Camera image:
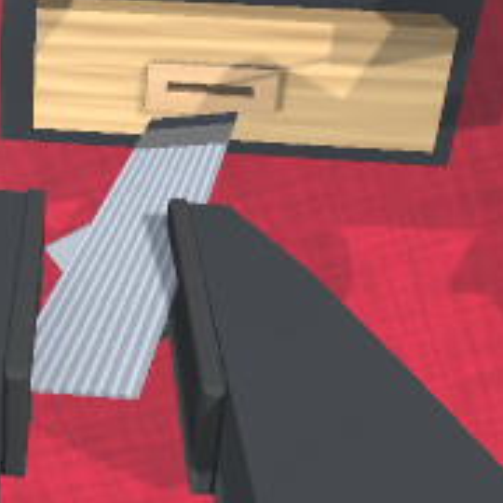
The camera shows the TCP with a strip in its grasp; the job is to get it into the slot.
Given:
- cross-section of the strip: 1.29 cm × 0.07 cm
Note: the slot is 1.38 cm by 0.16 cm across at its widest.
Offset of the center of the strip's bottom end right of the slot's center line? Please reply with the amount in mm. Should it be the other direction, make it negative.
-3.8
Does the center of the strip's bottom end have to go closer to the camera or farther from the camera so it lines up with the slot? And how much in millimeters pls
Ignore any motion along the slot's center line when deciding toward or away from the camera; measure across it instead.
farther, 1.4 mm
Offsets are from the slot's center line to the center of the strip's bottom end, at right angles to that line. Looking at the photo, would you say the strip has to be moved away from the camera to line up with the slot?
Yes
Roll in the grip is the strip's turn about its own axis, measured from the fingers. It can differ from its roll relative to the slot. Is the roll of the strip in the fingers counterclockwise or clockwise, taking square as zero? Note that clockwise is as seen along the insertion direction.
counterclockwise
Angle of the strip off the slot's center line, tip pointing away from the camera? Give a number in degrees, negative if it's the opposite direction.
+6.4
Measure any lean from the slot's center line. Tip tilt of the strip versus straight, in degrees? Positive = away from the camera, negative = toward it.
+6.4°
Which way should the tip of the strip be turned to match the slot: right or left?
Left
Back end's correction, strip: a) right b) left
a
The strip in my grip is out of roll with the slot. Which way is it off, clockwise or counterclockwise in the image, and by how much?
Counterclockwise, by 17.6°.
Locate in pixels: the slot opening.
[211, 90]
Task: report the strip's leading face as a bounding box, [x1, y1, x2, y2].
[150, 111, 238, 123]
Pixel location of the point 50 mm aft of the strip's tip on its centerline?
[87, 344]
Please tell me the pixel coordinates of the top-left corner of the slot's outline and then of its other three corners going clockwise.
[167, 83], [256, 88], [255, 97], [166, 92]
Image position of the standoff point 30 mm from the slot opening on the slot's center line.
[247, 193]
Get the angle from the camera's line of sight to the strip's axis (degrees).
27.2 degrees
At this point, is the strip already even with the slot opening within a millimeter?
no
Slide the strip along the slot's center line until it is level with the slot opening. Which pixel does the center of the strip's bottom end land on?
[185, 89]
